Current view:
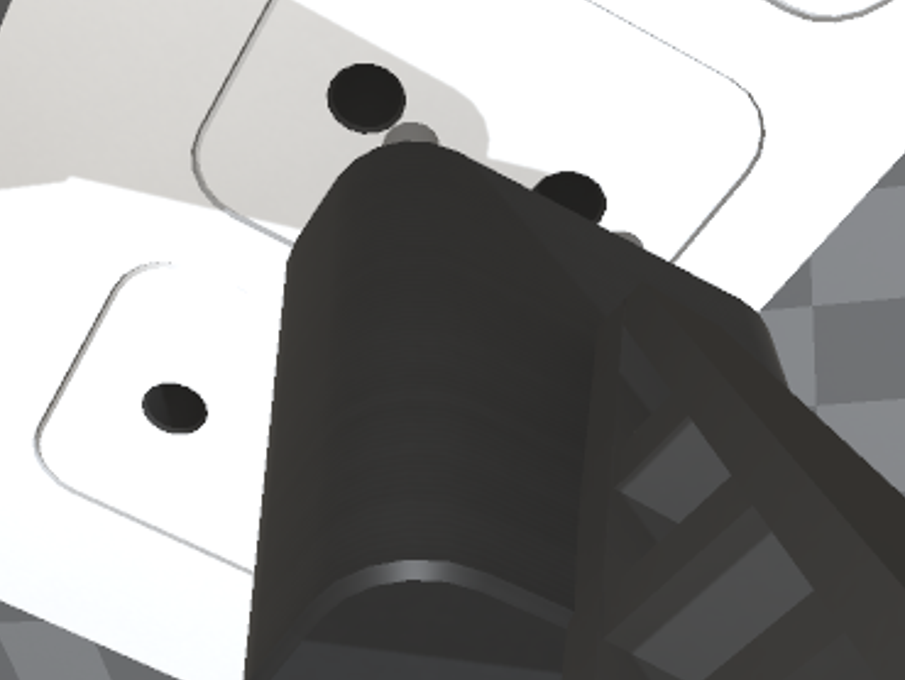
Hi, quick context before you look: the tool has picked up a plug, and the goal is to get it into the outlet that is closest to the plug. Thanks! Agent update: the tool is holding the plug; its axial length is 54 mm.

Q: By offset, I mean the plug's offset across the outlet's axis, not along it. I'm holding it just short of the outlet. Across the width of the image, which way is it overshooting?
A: To the right.

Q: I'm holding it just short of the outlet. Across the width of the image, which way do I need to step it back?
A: To the left.

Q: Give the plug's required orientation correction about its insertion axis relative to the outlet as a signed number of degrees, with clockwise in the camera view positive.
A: -1.8°

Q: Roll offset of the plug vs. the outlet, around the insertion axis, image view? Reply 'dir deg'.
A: cw 1.8

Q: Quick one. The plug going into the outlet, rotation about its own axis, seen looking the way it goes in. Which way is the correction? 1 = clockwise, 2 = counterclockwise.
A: 2

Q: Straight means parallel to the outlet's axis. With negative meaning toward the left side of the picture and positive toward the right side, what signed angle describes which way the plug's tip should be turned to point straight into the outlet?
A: +5.2°

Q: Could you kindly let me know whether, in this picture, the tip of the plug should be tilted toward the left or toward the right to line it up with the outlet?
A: The tip should be tilted toward the right.
